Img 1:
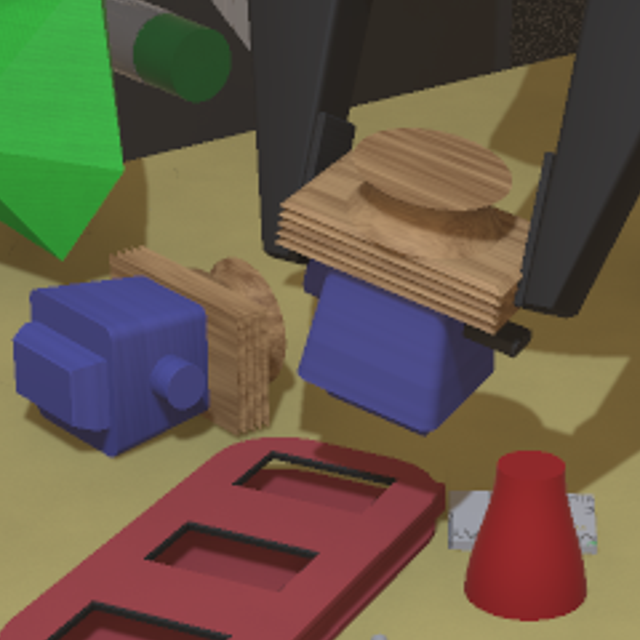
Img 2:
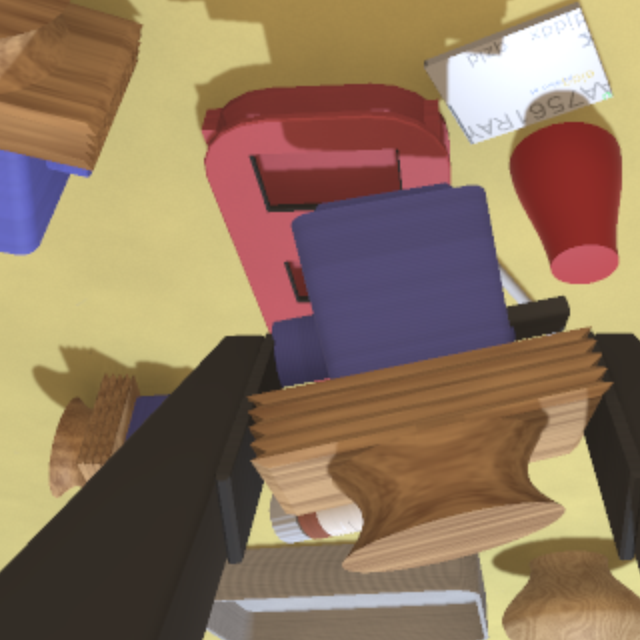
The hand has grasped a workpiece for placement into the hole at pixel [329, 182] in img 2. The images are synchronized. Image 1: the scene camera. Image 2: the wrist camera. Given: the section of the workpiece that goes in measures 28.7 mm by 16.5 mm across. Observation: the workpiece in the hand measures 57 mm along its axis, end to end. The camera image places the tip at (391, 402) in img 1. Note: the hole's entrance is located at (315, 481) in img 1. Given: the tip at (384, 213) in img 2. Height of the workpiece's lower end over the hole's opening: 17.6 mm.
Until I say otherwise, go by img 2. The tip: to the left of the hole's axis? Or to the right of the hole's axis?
right
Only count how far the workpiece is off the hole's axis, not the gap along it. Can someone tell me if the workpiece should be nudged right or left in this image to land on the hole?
It should be nudged left.
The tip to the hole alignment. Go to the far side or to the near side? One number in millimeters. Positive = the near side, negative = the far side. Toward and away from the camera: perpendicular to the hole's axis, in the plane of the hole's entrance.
-11.8
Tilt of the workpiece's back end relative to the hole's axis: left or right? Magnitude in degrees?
right, 12 deg
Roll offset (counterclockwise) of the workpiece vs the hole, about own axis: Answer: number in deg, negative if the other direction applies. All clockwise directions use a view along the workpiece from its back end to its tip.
-2
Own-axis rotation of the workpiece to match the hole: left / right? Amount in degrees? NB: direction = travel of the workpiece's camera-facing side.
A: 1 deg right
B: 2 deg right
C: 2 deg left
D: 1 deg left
C
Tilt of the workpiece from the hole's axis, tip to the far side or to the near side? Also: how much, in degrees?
near side, 4 deg
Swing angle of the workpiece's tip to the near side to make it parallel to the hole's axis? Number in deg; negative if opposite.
-4
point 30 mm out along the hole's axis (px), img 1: (315, 353)
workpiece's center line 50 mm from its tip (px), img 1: (427, 198)
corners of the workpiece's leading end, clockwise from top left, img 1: (328, 395), (358, 368), (453, 408), (424, 437)
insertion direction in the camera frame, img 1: [-0.03, 0.87, 0.49]
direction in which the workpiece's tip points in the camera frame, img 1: [-0.17, 0.77, 0.62]
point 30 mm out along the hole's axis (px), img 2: (317, 301)
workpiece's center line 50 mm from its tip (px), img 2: (444, 488)
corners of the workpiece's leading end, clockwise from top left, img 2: (319, 204), (446, 182), (444, 222), (327, 243)
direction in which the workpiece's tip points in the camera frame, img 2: [-0.21, -0.78, 0.59]
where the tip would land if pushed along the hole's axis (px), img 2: (387, 147)
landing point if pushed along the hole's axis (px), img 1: (390, 475)
